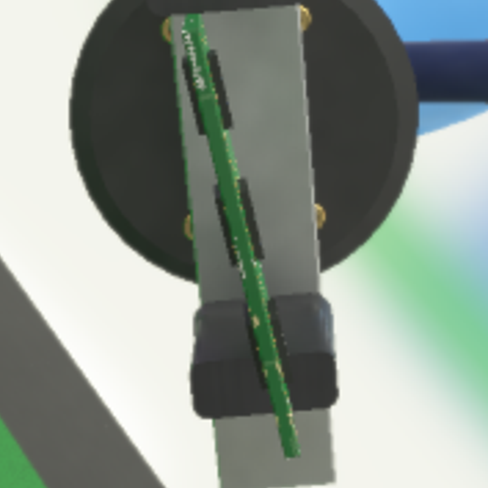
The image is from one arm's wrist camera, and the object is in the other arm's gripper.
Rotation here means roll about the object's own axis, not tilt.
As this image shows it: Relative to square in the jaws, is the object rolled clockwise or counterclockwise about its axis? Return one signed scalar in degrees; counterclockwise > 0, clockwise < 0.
8
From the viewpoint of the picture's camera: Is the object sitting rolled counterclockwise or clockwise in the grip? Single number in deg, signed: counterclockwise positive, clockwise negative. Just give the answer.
8
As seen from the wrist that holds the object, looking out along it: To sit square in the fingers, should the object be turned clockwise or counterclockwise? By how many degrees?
8 deg counterclockwise
